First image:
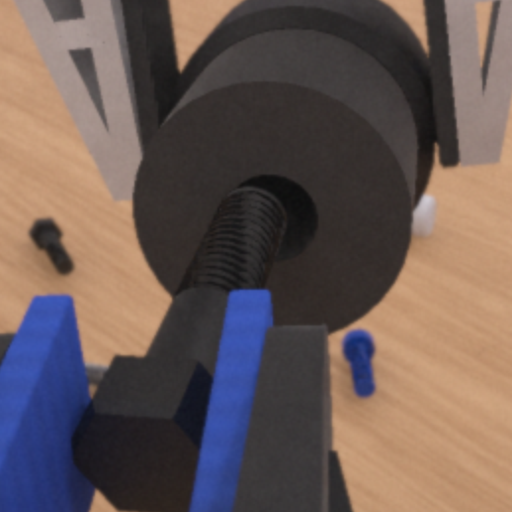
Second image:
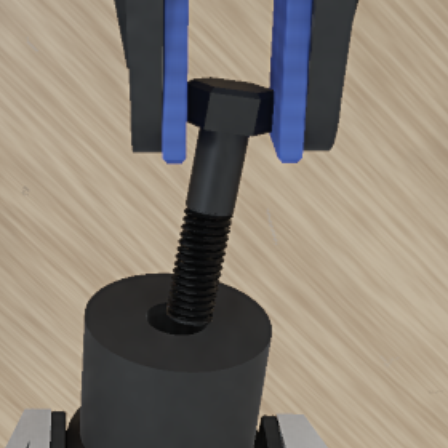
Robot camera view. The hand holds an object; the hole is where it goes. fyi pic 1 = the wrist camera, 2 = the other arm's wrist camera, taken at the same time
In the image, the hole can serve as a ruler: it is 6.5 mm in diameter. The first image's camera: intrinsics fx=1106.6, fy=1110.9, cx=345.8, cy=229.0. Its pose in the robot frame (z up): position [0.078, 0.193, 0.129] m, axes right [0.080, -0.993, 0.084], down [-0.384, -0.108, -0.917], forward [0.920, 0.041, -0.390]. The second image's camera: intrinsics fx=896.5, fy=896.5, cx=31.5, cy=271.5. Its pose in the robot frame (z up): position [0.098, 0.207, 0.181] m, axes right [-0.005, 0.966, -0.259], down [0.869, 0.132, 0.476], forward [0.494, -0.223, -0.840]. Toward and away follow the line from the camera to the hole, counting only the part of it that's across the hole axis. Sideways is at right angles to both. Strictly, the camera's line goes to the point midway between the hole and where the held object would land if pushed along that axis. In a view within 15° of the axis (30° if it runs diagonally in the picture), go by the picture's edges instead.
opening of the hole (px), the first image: [271, 218]
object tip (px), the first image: [253, 215]
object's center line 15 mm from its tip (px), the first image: [193, 352]
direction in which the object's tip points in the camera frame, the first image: [0.16, -0.53, 0.83]
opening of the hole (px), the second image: [177, 318]
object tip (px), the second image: [188, 316]
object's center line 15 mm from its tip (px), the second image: [215, 178]
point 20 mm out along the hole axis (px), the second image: [195, 138]
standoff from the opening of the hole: 1 mm
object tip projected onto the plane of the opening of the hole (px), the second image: [187, 321]
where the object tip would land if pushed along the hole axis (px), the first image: [254, 212]
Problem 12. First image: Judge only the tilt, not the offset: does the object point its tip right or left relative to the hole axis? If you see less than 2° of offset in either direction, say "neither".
neither
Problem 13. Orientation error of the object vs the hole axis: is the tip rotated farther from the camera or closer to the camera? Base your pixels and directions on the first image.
closer
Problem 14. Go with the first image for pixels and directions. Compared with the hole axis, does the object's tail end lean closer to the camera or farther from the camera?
farther
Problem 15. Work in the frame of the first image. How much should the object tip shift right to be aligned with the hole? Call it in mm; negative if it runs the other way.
1
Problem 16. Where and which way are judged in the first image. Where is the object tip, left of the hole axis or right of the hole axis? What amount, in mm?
1 mm left
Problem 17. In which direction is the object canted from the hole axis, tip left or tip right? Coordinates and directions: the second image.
left
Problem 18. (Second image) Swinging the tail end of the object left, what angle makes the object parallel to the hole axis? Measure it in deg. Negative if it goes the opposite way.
4
